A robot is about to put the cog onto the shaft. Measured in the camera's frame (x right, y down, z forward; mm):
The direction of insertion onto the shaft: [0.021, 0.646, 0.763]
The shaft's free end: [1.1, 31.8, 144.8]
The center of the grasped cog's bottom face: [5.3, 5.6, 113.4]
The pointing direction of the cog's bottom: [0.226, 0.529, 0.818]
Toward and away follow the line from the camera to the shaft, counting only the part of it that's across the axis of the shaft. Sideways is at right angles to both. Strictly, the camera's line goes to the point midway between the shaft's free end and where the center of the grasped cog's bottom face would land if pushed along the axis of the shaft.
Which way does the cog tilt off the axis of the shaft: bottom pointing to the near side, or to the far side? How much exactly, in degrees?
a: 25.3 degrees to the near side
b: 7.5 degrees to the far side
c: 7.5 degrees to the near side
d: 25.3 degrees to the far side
b
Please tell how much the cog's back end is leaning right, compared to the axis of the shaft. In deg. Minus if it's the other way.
-11.8
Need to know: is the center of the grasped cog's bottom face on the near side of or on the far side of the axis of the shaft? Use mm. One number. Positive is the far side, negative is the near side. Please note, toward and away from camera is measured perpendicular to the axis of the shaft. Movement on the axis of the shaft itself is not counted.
-0.2
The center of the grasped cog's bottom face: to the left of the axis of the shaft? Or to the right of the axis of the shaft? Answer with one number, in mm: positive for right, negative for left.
5.1
